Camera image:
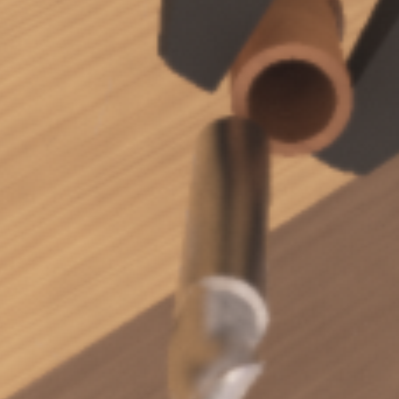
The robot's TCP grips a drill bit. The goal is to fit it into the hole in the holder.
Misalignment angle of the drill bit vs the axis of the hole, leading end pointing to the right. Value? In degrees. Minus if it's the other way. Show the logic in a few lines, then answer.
Leading end at (233, 148)
50 mm back along its center line: (219, 326)
If it were straight, that would be at (244, 329)
The difference has a component of 24.9 px to the left
At about 8.98 px/mm, that's 24.9 / 8.98 = 2.8 mm
Its rear end leans asin(2.8 / 50) = 3° that way, so its leading end points to the right
Answer: 3

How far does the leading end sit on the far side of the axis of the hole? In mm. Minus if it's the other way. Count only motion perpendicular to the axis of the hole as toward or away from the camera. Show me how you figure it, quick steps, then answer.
Leading end at (233, 148), hole at (291, 101)
Gap along the axis ≈ 0.4 mm
Pushed straight in, it lands at (233, 147)
Its miss has a component of 39.8 px further from the camera
Scale that way ≈ 6.77 px/mm
Offset = 39.8 / 6.77 = 5.9 mm
Answer: 5.9

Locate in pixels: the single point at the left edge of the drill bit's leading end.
(202, 151)

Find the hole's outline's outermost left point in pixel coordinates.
(246, 106)

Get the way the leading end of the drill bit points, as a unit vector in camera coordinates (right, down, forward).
[0.06, -0.44, 0.89]

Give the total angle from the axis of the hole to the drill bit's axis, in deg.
3
